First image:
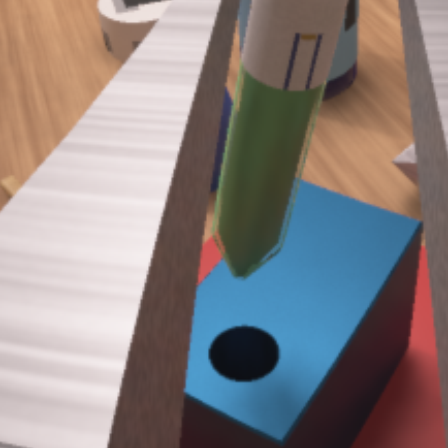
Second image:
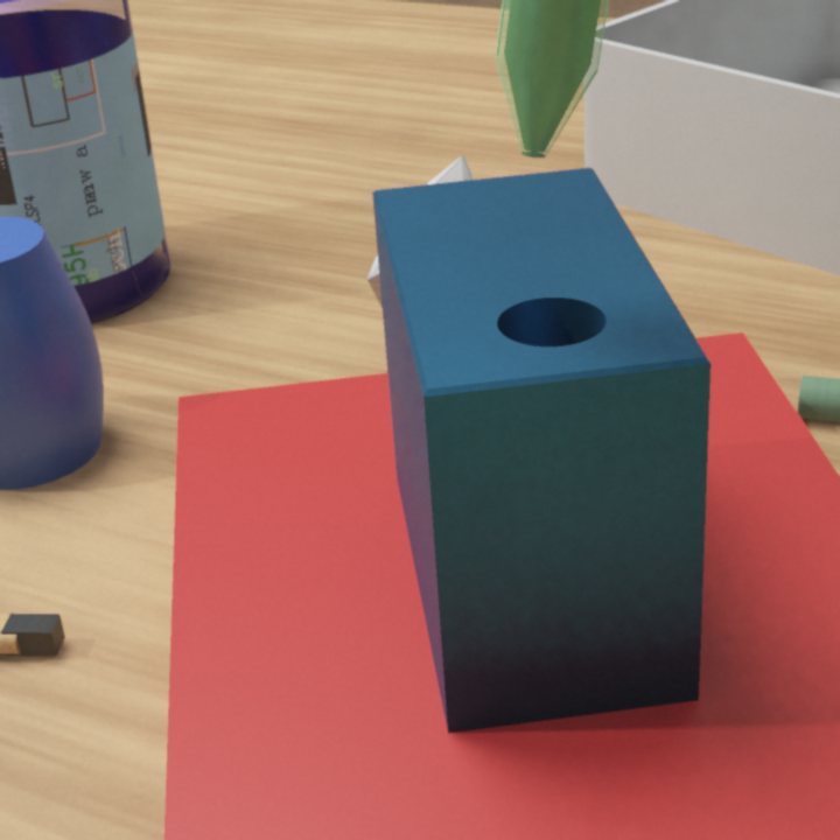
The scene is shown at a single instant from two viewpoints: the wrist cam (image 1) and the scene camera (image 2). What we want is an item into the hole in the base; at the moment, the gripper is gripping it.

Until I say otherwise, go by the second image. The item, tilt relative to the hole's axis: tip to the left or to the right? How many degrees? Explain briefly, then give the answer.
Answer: Tip at [533, 154]
10 mm back along its center line: [543, 86]
If it were straight, that would be at [531, 88]
The difference has a component of 11.7 px to the right
At about 7.02 px/mm, that's 11.7 / 7.02 = 1.7 mm
Its rear end leans asin(1.7 / 10) = 10° that way, so its tip points to the left
=> 10° left

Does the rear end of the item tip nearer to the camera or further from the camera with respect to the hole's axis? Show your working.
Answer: Tip at [533, 154]
10 mm back along its center line: [543, 86]
If it were straight, that would be at [531, 88]
The difference has a component of 2.8 px further from the camera
At about 2.27 px/mm, that's 2.8 / 2.27 = 1.2 mm
Its rear end leans asin(1.2 / 10) = 7° that way, so its tip points nearer to the camera
=> further

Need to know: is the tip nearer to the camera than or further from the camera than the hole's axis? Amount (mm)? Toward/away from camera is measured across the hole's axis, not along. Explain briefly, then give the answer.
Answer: The second image: tip at [533, 154], hole at [551, 321]
The first image: tip at [240, 273], hole at [244, 353]
Let g be the gap along the axis, d the offset away from the second image's camera, and s the offset to the right in the second image
s ≈ -2.0 mm
In the second image it looks 24.3 mm out along the axis: 0.89 g + 0.45 d = 24.3
In the first image it looks 1.8 mm across the axis (right is positive): 0.76 d + 0.65 s = 1.8
Solving: g = 25.2 mm, d = 4.1 mm
=> 4.1 mm further

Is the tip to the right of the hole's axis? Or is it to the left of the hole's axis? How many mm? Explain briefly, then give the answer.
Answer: Tip at [533, 154], hole at [551, 321]
Gap along the axis ≈ 25.2 mm
Pushed straight in, it lands at [537, 309]
Its miss has a component of 13.2 px to the left
Scale that way ≈ 6.55 px/mm
Offset = 13.2 / 6.55 = 2.0 mm
=> 2.0 mm left
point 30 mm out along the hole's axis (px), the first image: [231, 275]
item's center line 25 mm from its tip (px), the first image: [256, 194]
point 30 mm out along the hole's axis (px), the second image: [547, 132]
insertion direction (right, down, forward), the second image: [0.06, 0.86, 0.51]
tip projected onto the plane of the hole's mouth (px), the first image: [249, 338]

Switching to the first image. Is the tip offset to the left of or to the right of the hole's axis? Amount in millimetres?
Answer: 1.8 mm right

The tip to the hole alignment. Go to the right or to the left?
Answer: left

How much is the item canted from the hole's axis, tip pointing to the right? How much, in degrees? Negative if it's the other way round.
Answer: -12

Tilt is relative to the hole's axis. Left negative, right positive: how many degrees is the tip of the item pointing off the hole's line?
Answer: -12°
